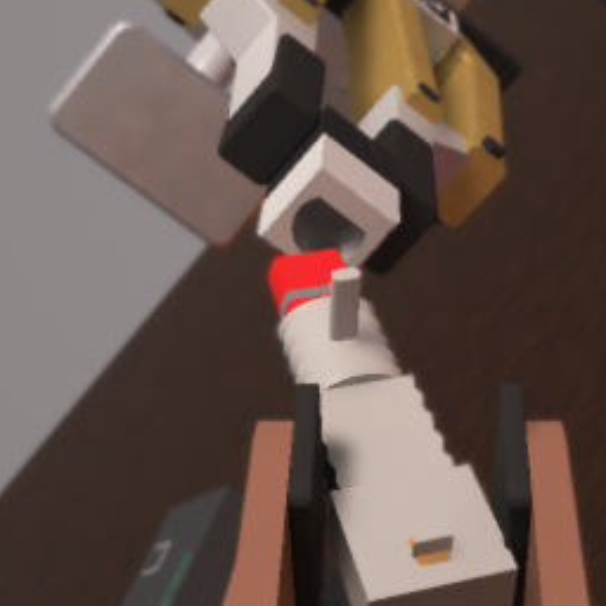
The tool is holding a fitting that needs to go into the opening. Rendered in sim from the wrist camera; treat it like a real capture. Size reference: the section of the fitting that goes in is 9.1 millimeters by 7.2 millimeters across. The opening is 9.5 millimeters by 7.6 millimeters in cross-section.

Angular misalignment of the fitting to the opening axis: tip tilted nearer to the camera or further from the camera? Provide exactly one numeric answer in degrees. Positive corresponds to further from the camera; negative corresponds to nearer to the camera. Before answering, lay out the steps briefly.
Tip at x=305, y=269
30 mm back along its center line: x=378, y=449
If it were straight, that would be at x=290, y=402
The difference has a component of 51.0 px further from the camera
At about 8.74 px/mm, that's 51.0 / 8.74 = 5.8 mm
Its back end leans asin(5.8 / 30) = 11° that way, so its tip points nearer to the camera
Answer: -11
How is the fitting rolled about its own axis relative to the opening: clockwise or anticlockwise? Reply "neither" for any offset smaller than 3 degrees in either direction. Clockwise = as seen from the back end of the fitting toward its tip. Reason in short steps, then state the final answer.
Across its tip, its midline runs from x=269, y=274 to x=339, y=264
Matched to the opening, that would run from x=277, y=255 to x=331, y=283
So it's rolled about 39° anticlockwise
Answer: anticlockwise
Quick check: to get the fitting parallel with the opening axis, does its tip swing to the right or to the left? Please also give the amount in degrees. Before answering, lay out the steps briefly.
Tip at x=305, y=269
30 mm back along its center line: x=378, y=449
If it were straight, that would be at x=290, y=402
The difference has a component of 93.2 px to the right
At about 9.93 px/mm, that's 93.2 / 9.93 = 9.4 mm
Its back end leans asin(9.4 / 30) = 18° that way, so its tip points to the left
Answer: right, 18 degrees
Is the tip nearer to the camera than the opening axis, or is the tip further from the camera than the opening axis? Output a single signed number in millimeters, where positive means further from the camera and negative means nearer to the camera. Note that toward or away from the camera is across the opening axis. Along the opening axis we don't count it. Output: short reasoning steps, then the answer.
Tip at x=305, y=269, opening at x=328, y=229
Gap along the axis ≈ 14.3 mm
Pushed straight in, it lands at x=310, y=220
Its miss has a component of 7.2 px nearer to the camera
Scale that way ≈ 7.15 px/mm
Offset = 7.2 / 7.15 = 1.0 mm
Answer: -1.0
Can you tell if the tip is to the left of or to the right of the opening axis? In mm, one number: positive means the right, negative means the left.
-2.4
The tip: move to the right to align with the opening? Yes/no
yes
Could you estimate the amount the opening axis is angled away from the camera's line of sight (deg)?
24 degrees
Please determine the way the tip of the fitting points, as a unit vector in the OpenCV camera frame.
[-0.31, -0.49, 0.82]
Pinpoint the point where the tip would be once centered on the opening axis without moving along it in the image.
x=324, y=279
